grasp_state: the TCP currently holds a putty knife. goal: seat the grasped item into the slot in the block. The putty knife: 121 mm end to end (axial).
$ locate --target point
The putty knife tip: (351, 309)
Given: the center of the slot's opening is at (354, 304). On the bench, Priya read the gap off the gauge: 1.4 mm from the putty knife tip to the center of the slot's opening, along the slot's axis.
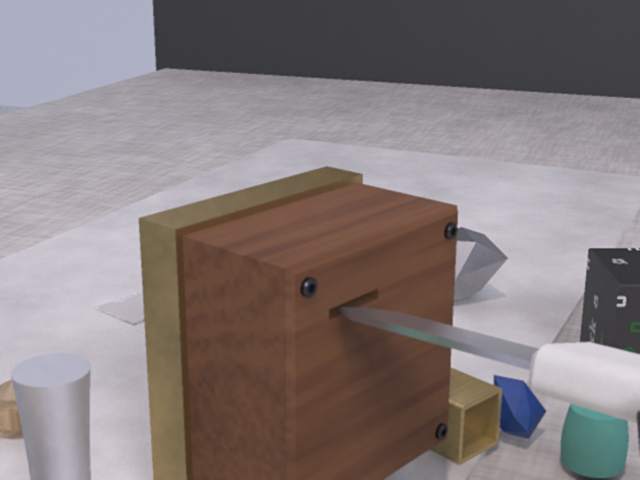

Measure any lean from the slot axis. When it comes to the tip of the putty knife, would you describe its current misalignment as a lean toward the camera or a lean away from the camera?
Away
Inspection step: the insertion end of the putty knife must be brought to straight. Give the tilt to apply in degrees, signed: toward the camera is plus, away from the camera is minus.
5°
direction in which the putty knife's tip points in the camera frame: [-0.70, -0.15, 0.70]
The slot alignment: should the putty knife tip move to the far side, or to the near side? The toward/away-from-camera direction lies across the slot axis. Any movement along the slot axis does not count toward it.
far side
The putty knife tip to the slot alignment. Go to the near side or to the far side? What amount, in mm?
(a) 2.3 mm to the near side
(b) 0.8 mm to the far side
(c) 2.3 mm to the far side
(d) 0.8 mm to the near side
c
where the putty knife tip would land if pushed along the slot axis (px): (347, 307)
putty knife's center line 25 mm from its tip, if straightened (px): (438, 338)
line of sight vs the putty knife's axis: 49°
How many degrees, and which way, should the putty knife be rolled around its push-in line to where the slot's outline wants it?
16° counterclockwise.
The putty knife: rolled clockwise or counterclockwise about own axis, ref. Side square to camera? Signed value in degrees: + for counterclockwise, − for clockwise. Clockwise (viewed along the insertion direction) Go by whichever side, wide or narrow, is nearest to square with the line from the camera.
10
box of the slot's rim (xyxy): [328, 288, 378, 321]
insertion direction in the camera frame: [-0.74, -0.21, 0.63]
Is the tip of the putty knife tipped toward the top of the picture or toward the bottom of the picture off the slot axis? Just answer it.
down
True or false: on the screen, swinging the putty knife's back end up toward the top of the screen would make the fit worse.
True
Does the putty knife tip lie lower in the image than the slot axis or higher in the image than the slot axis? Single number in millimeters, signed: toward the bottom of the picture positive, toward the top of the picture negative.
1.3
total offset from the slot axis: 2.6 mm
